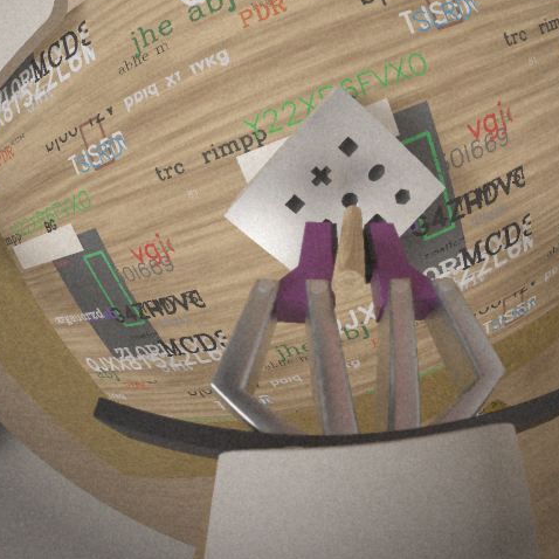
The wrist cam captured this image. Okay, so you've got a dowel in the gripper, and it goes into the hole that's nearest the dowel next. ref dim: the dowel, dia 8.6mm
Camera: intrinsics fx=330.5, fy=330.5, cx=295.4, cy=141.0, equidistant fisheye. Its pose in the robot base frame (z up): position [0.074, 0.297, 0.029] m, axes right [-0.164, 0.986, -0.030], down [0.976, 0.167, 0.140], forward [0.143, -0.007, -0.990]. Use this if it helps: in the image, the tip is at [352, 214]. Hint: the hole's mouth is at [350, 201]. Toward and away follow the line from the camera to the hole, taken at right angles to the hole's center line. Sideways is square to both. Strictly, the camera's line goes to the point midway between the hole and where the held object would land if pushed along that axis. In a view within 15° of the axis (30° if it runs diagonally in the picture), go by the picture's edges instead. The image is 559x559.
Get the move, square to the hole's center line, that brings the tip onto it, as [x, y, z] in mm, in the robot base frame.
[0.3, 1.4, 0.0]

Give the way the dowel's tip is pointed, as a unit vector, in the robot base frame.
[0.08, 0.17, -0.98]

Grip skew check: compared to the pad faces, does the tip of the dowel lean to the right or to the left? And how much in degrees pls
Right, 9 degrees

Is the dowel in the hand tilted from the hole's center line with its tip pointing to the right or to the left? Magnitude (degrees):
Right, 6 degrees

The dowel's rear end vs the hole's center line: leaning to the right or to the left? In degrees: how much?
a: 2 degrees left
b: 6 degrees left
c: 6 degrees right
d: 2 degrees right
b

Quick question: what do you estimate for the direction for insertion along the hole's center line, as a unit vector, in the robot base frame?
[0.00, 0.00, -1.00]

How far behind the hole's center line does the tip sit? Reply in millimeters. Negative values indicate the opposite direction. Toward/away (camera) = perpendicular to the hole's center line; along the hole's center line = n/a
-1

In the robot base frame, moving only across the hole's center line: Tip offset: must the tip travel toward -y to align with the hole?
No

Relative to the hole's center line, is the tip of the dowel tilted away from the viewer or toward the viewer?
Away

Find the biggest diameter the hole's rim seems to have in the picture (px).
17 px

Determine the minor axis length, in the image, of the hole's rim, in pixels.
15 px

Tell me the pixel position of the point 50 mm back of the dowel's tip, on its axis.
[350, 251]

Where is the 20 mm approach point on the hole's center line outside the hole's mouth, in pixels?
[355, 214]

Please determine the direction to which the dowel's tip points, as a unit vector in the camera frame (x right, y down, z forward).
[0.18, -0.03, 0.98]

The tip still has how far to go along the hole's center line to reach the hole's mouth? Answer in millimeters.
21 mm
